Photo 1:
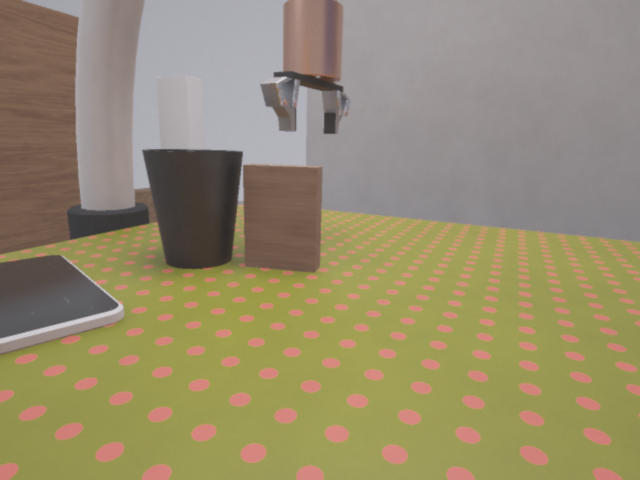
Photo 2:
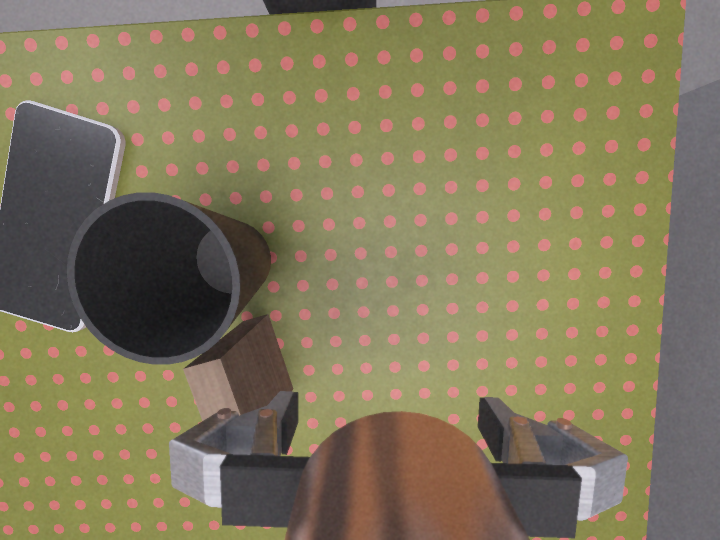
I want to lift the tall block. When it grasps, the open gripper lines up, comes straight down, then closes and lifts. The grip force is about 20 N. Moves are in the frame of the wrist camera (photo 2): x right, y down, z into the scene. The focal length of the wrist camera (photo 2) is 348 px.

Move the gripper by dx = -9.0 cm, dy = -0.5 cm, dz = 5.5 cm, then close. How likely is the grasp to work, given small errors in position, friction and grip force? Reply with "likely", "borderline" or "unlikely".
likely
